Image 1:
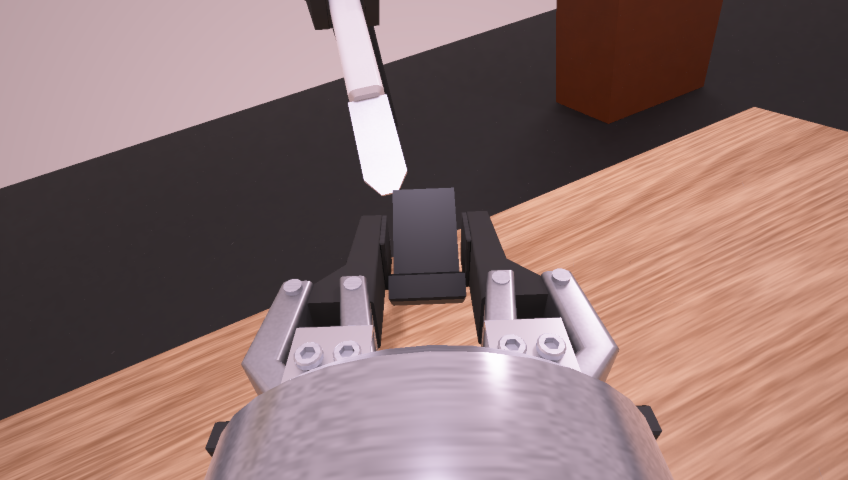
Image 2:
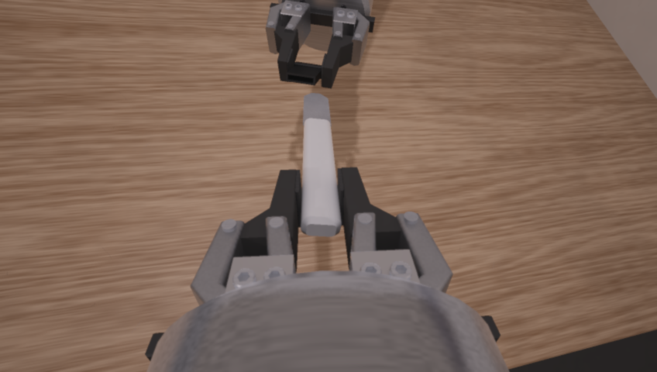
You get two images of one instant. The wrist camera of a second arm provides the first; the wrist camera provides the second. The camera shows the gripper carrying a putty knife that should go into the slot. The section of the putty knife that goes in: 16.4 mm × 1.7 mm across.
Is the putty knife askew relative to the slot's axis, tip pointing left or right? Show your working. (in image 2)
Tip at [315, 93]
50 mm back along its center line: [317, 127]
If it were straight, that would be at [300, 115]
The difference has a component of 16.0 px right
At about 1.73 px/mm, that's 16.0 / 1.73 = 9.2 mm
Its back end leans asin(9.2 / 50) = 11° that way, so its tip points left
Final answer: left

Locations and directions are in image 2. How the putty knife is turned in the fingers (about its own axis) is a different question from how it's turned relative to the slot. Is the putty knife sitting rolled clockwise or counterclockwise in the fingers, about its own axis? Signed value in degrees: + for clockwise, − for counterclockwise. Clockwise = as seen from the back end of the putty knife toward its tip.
8

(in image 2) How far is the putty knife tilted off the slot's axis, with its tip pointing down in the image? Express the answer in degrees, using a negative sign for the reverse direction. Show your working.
Tip at [315, 93]
50 mm back along its center line: [317, 127]
If it were straight, that would be at [300, 115]
The difference has a component of 12.1 px down in the image
At about 1.71 px/mm, that's 12.1 / 1.71 = 7.1 mm
Its back end leans asin(7.1 / 50) = 8° that way, so its tip points up in the image
Final answer: -8

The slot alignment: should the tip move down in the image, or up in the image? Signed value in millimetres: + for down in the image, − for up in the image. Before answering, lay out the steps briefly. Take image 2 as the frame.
Tip at [315, 93], slot at [300, 78]
Gap along the axis ≈ 3.7 mm
Pushed straight in, it lands at [316, 92]
Its miss has a component of 13.1 px down in the image
Scale that way ≈ 1.46 px/mm
Offset = 13.1 / 1.46 = 9.0 mm
Final answer: -9.0
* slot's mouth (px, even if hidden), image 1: [423, 192]
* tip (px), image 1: [390, 193]
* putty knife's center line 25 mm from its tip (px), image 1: [377, 141]
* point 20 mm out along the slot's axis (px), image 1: [421, 142]
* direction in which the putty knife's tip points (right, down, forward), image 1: [0.23, 0.88, -0.42]
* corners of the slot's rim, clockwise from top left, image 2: [287, 74], [313, 78], [313, 83], [287, 79]
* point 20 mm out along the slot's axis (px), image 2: [293, 85]
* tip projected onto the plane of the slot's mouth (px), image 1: [390, 203]

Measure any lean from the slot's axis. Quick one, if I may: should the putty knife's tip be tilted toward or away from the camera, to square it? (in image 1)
Away

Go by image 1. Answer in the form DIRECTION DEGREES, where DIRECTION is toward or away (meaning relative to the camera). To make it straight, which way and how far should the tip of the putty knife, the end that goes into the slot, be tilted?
away 8
